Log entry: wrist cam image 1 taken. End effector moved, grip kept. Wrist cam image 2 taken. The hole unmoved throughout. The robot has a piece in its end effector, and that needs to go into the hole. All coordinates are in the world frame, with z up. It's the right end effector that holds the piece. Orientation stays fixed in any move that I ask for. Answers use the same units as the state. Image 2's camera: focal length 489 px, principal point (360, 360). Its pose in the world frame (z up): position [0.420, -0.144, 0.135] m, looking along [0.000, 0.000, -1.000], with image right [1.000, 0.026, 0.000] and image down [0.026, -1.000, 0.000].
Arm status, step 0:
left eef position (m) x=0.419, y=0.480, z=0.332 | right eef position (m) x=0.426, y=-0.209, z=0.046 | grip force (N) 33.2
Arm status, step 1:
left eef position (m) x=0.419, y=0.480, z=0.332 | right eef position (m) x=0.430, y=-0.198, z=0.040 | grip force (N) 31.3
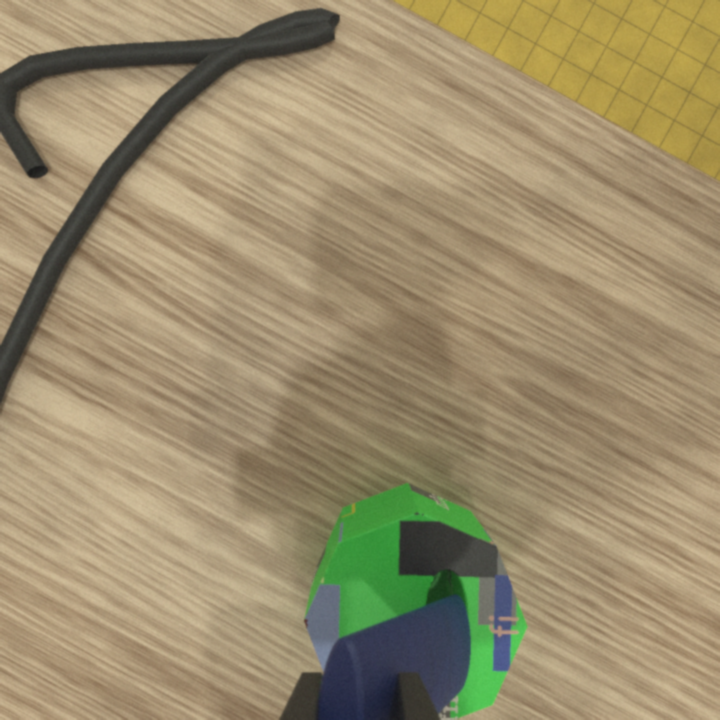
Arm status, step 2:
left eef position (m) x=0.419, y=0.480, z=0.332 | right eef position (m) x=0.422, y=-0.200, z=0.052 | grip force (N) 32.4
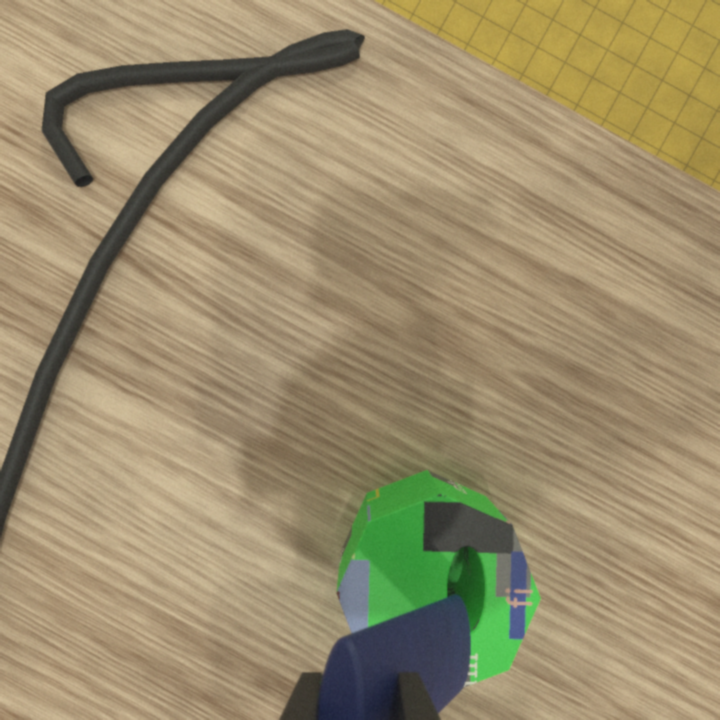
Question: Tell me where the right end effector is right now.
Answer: x=0.422, y=-0.200, z=0.052

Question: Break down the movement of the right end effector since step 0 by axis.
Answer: x=-0.004, y=0.009, z=0.006

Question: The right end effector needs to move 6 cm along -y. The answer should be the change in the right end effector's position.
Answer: x=0.000, y=-0.060, z=0.000
